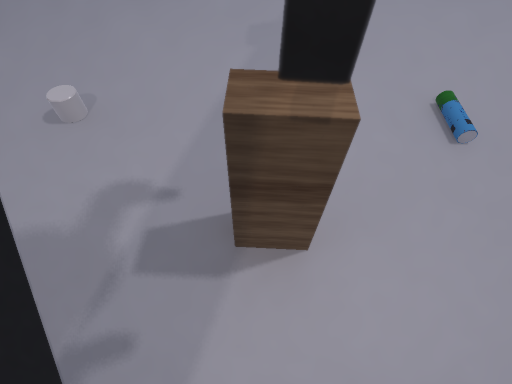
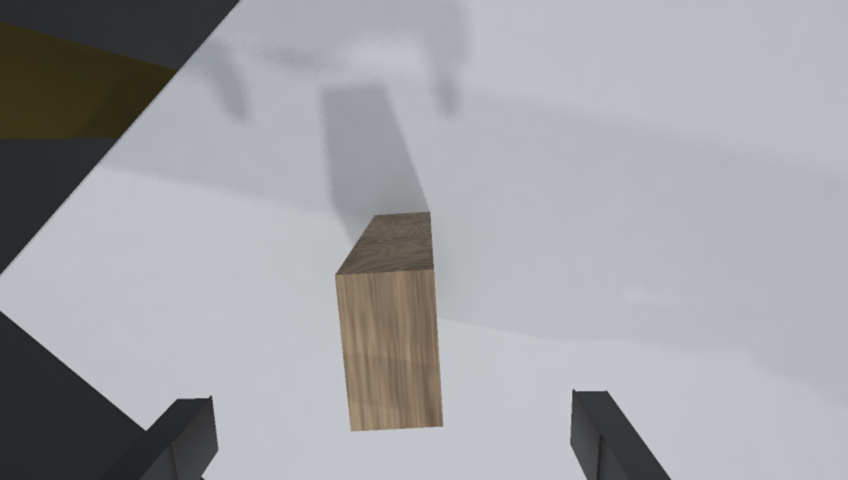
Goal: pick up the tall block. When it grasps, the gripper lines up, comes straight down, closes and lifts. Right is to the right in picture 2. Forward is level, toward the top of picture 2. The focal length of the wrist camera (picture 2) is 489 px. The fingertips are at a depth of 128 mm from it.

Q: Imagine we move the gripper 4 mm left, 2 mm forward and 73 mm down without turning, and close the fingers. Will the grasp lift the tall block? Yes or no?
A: Yes

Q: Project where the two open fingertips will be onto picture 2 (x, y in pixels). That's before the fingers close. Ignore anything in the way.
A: [281, 315] and [509, 311]

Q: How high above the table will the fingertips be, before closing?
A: 93 mm

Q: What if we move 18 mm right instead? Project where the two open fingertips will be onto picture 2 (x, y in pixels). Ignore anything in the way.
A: [285, 423] and [641, 417]

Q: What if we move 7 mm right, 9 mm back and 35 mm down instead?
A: [281, 389] and [558, 384]

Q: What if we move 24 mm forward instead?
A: [207, 339] and [576, 332]

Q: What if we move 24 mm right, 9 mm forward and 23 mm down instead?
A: [322, 353] and [628, 347]

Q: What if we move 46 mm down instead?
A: [270, 349] and [532, 344]

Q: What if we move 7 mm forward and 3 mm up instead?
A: [209, 403] and [575, 397]

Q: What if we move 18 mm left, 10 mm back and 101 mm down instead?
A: [268, 319] and [467, 315]
